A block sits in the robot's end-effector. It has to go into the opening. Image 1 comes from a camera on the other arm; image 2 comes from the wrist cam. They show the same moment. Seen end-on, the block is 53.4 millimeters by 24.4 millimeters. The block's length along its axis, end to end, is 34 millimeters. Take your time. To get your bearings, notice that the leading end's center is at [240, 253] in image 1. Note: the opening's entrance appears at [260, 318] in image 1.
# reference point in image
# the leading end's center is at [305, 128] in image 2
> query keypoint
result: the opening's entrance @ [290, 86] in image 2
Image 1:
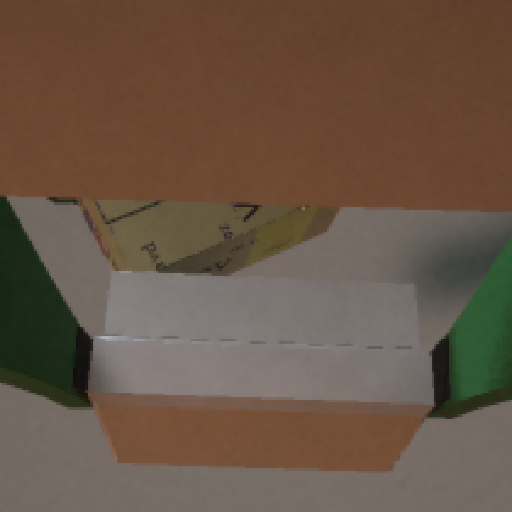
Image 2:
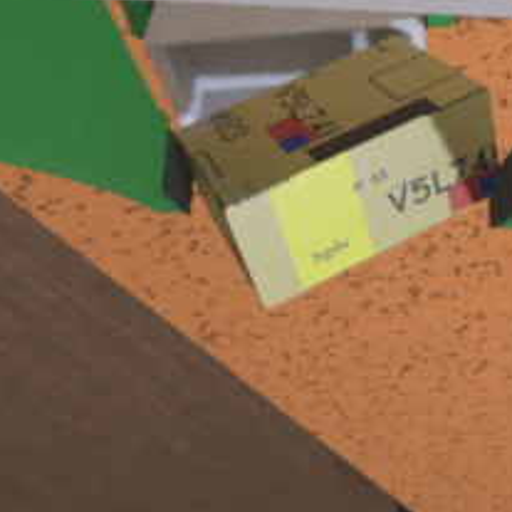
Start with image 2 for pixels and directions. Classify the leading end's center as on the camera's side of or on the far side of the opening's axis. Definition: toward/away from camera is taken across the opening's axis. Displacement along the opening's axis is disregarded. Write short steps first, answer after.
Image 2: leading end at [305, 128], opening at [290, 86]
Image 1: leading end at [240, 253], opening at [260, 318]
Let g be the gap along the axis, d the offset away from image 2's camera, and s the offset to the right in image 2
s ≈ 4.5 mm
In image 2 it looks 8.8 mm out along the axis: 0.67 g + 0.74 d - 0.01 s = 8.8
In image 1 it looks 14.6 mm out along the axis: 0.85 g - 0.51 d - 0.11 s = 14.6
Solving: g = 16.2 mm, d = -2.7 mm
Answer: camera's side

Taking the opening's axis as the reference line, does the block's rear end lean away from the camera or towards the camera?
towards

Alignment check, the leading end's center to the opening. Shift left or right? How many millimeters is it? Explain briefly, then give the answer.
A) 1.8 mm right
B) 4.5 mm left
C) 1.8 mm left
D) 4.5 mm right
Leading end at [305, 128], opening at [290, 86]
Gap along the axis ≈ 16.0 mm
Pushed straight in, it lands at [310, 80]
Its miss has a component of 19.1 px right
Scale that way ≈ 4.25 px/mm
Offset = 19.1 / 4.25 = 4.5 mm
Answer: B

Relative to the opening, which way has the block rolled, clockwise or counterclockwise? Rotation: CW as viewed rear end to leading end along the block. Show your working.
Across its leading end, its midline runs from [194, 179] to [408, 82]
Matched to the opening, that would run from [191, 173] to [409, 87]
So it's rolled about 3° counterclockwise
Answer: counterclockwise

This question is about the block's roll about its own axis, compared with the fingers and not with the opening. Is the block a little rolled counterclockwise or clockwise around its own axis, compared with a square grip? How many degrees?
17° counterclockwise

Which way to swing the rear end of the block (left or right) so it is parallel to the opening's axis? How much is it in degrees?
24° left
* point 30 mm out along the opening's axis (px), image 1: [262, 210]
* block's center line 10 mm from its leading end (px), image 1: [220, 215]
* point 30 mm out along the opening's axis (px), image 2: [279, 182]
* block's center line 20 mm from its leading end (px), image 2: [343, 166]
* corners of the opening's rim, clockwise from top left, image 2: [162, 52], [401, 33], [408, 117], [194, 131]
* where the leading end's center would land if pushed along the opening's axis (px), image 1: [238, 313]

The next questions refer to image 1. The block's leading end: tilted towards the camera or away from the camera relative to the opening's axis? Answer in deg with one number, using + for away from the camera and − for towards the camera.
18
